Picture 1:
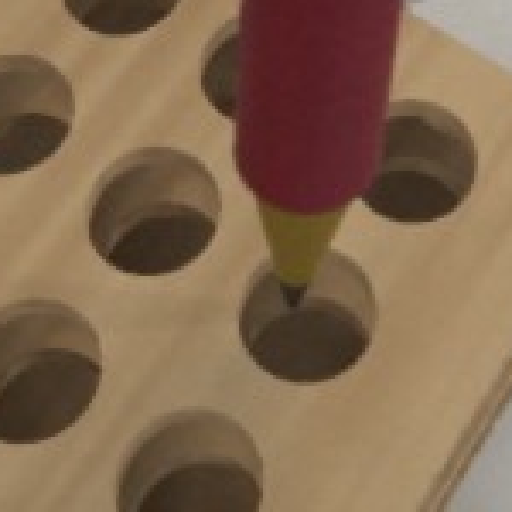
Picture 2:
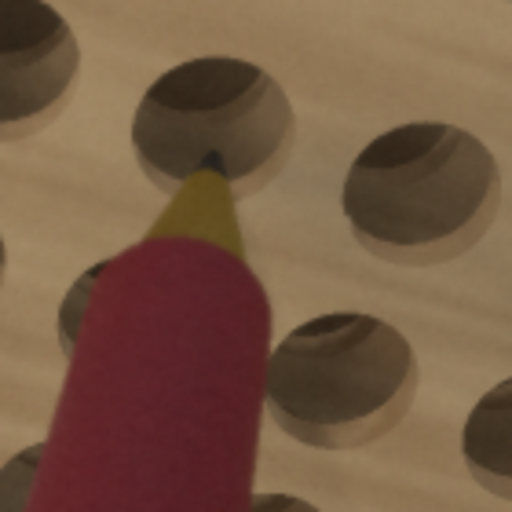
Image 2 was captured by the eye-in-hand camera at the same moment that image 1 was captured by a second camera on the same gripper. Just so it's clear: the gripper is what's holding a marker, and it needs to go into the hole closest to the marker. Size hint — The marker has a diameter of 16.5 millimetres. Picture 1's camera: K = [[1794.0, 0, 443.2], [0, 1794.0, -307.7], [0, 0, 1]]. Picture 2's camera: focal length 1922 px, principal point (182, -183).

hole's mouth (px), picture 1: (307, 312)
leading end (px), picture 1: (292, 303)
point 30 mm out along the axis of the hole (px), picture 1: (305, 218)
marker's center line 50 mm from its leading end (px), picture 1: (316, 55)
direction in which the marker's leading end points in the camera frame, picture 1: [-0.11, 0.74, 0.66]
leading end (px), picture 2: (214, 156)
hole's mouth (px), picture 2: (213, 132)
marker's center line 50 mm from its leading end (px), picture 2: (156, 431)
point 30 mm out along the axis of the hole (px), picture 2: (243, 278)
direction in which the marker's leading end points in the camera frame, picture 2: [0.11, -0.27, 0.96]
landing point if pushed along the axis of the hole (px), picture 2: (212, 148)
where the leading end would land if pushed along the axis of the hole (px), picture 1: (292, 308)

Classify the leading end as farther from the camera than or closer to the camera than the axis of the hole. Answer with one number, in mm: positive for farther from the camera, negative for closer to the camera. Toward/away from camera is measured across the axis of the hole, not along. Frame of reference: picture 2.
1.9

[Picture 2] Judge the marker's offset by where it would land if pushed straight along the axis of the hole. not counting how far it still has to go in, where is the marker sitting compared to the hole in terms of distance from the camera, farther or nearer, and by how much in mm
farther, 1.9 mm

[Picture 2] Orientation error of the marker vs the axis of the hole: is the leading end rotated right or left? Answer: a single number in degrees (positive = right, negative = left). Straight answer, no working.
10

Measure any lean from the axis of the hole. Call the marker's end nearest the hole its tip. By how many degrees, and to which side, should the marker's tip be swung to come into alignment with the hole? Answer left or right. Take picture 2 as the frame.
10 degrees, left

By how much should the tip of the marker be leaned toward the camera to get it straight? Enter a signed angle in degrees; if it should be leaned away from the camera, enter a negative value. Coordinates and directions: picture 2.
3°

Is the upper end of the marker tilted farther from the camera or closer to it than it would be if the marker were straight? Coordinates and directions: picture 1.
farther

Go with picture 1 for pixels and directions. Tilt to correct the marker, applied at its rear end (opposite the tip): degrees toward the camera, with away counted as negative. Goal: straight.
10°

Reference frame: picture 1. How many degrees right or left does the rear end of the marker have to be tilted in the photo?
4° left.
